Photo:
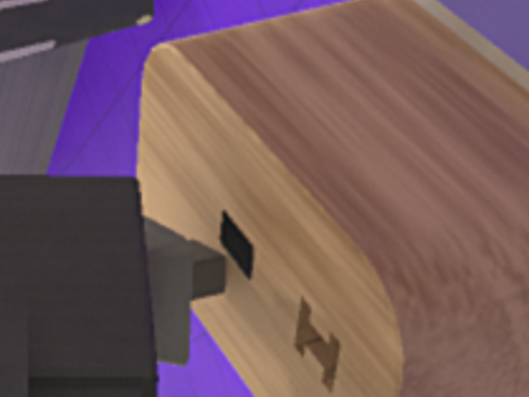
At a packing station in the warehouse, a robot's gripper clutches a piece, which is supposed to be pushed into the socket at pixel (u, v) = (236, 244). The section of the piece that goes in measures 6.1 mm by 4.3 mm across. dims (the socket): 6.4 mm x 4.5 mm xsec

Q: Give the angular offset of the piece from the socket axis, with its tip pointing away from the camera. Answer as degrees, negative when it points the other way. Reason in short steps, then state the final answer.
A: Tip at [209, 265]
10 mm back along its center line: [129, 282]
If it were straight, that would be at [123, 291]
The difference has a component of 6.1 px closer to the camera
At about 3.35 px/mm, that's 6.1 / 3.35 = 1.8 mm
Its back end leans asin(1.8 / 10) = 10° that way, so its tip points farther from the camera
Answer: +10

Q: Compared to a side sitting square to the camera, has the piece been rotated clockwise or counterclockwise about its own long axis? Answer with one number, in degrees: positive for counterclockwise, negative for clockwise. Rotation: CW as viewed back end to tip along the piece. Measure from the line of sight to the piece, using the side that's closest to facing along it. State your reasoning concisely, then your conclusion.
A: Across its tip, its midline runs from [208, 284] to [210, 246]
Square to the camera, that would run from [214, 285] to [205, 245]
So it's rolled about 25° clockwise
Answer: -25

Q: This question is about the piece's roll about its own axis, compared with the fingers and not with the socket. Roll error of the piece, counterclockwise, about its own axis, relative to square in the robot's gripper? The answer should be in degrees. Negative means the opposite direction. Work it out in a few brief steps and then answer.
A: Across its tip, its midline runs from [208, 284] to [210, 246]
Square in the fingers, that would run from [205, 281] to [214, 249]
So it's rolled about 19° counterclockwise
Answer: +19

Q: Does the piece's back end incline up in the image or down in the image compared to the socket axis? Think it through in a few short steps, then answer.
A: Tip at [209, 265]
10 mm back along its center line: [129, 282]
If it were straight, that would be at [123, 291]
The difference has a component of 7.2 px up in the image
At about 10.03 px/mm, that's 7.2 / 10.03 = 0.7 mm
Its back end leans asin(0.7 / 10) = 4° that way, so its tip points down in the image
Answer: Up

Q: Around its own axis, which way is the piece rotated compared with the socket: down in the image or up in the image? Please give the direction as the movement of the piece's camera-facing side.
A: Up

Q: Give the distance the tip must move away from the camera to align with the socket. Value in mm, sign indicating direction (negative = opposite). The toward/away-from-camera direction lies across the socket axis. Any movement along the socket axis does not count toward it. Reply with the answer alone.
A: -6.2

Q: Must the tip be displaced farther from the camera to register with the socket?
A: No

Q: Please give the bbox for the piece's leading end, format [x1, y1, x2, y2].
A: [192, 237, 228, 294]

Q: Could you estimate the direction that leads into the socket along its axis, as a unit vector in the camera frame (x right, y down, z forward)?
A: [0.92, -0.20, 0.35]

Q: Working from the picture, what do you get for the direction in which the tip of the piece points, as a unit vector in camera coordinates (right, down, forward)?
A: [0.87, -0.08, 0.49]

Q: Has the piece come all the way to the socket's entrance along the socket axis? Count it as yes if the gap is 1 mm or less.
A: Yes

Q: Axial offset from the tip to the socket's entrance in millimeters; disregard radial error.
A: 0.8 mm

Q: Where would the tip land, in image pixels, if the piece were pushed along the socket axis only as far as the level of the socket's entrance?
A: [216, 263]
